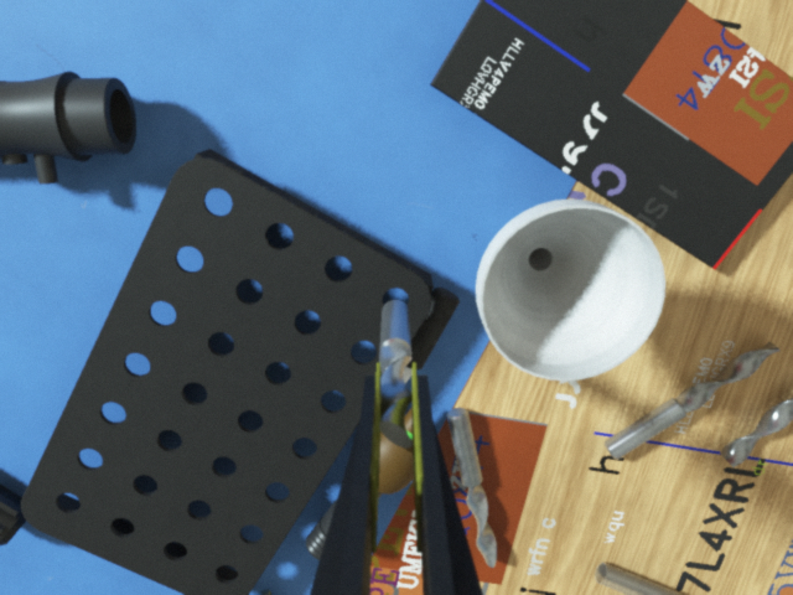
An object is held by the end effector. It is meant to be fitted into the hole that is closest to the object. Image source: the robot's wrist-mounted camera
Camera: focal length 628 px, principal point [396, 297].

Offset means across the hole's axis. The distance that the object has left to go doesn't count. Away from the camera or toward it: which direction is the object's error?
Toward the camera.
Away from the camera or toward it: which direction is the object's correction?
Away from the camera.
